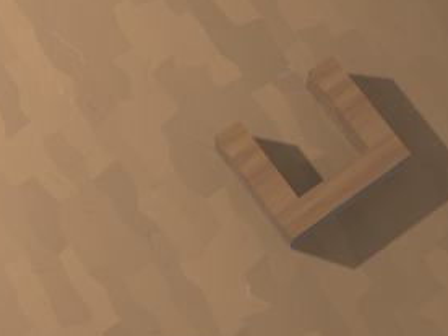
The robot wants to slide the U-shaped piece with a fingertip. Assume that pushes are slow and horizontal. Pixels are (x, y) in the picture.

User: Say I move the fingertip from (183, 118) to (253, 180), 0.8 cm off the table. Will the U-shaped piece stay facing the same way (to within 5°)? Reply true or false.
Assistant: false
